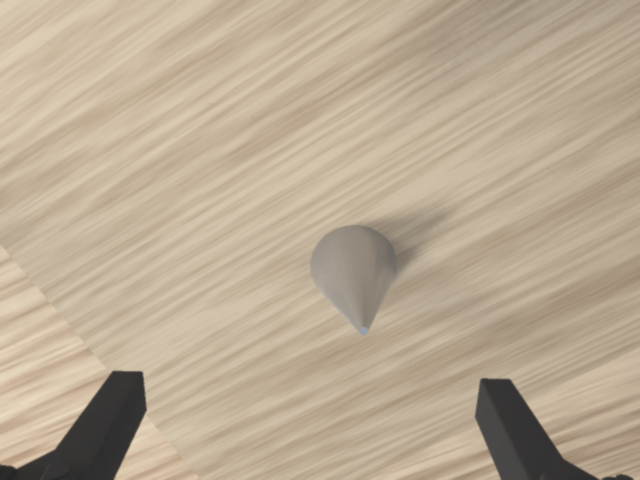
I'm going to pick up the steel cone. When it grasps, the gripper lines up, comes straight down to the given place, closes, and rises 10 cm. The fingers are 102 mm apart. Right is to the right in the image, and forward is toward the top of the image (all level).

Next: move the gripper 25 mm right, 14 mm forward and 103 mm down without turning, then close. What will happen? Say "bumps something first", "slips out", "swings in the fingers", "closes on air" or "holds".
closes on air
